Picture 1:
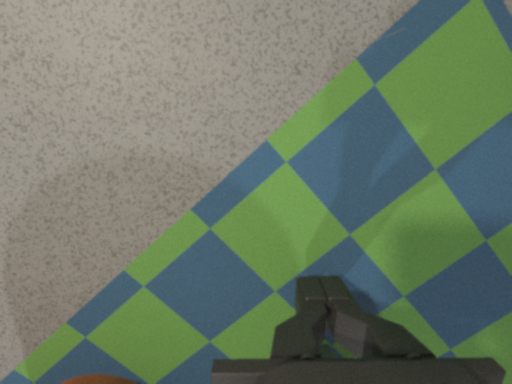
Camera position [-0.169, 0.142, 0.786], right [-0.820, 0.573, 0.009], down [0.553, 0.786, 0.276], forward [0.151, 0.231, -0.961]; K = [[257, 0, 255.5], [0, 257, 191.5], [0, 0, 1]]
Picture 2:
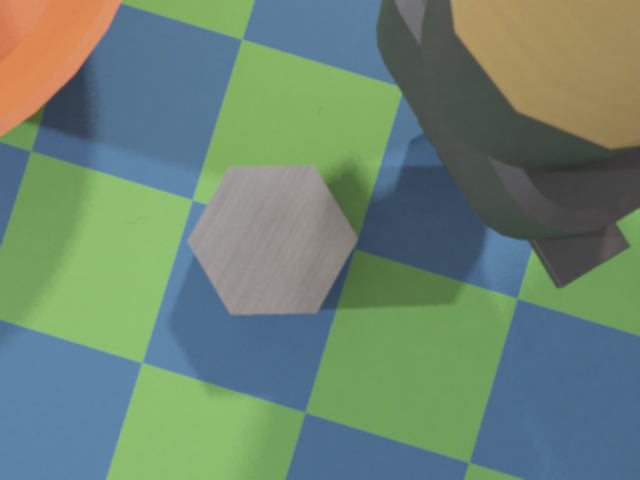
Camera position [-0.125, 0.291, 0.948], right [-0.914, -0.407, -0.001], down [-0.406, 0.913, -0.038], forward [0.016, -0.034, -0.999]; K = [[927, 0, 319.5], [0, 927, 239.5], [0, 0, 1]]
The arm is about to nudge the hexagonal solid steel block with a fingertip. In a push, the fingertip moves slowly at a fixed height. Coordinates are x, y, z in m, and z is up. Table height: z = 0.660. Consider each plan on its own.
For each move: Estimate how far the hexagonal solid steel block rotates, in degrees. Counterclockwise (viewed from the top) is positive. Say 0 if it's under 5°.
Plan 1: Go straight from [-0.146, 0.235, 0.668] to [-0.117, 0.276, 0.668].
0
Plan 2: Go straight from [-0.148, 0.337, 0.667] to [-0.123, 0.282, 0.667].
42
